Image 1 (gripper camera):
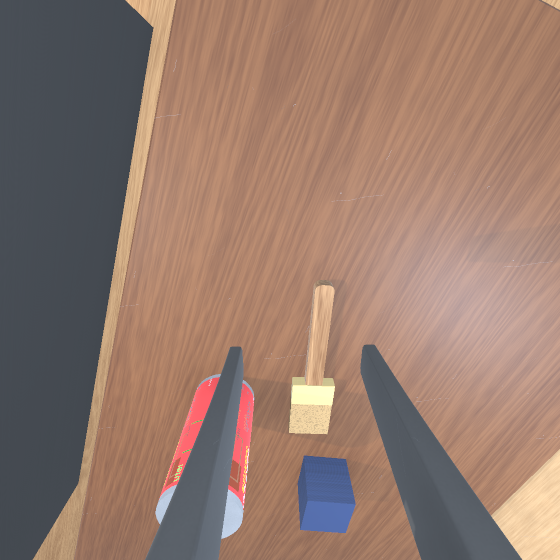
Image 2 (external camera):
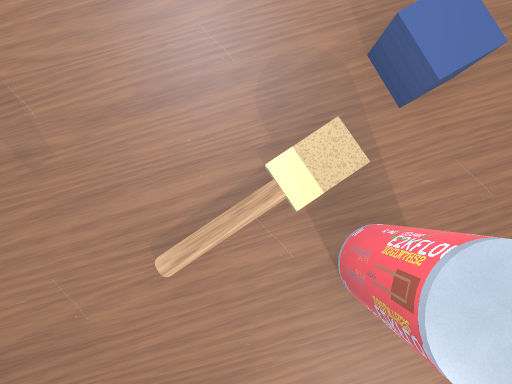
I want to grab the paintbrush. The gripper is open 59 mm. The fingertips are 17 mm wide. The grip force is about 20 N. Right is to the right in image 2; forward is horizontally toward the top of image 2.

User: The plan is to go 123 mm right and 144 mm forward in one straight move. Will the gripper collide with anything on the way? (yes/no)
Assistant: no
